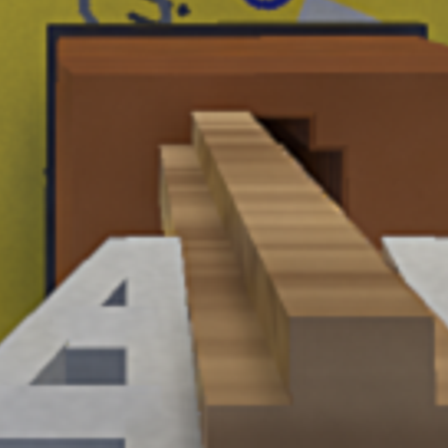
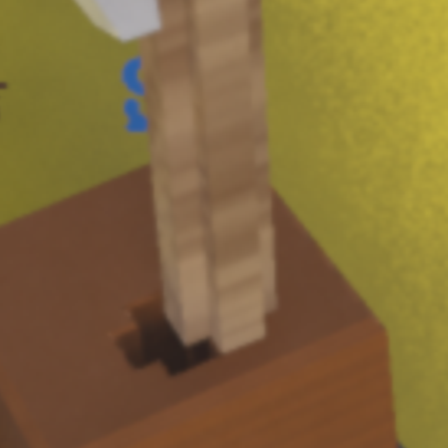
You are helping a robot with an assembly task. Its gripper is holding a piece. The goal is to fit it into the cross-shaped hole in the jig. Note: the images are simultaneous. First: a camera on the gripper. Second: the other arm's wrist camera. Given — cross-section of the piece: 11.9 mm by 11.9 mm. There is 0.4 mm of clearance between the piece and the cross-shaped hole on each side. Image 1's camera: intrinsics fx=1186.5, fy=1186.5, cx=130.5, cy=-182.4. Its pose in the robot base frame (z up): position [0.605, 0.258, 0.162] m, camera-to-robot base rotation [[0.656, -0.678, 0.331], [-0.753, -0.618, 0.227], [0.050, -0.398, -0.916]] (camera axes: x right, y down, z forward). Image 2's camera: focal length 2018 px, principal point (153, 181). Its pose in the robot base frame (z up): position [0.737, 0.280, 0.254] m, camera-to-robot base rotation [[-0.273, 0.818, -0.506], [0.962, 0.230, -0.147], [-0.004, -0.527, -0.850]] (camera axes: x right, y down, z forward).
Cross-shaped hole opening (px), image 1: (280, 183)
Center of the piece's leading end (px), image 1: (220, 174)
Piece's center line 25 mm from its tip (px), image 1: (244, 225)
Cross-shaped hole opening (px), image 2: (172, 329)
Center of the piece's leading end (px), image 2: (221, 312)
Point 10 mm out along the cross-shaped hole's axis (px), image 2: (161, 270)
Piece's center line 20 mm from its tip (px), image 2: (212, 189)
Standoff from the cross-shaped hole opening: 1 mm
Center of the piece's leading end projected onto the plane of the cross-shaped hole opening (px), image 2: (221, 315)
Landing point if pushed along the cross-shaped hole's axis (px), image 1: (219, 173)
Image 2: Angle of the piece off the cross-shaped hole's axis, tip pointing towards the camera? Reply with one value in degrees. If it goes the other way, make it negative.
-1
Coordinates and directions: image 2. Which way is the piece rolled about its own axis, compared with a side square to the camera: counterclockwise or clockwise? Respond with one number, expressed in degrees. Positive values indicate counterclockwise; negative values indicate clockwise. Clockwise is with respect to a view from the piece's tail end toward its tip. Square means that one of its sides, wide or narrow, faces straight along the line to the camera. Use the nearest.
23
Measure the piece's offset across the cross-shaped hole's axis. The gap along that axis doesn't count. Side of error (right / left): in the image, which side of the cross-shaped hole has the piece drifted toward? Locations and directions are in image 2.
Right
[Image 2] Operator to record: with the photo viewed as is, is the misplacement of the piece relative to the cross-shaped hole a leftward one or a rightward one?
Rightward
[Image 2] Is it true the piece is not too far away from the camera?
No
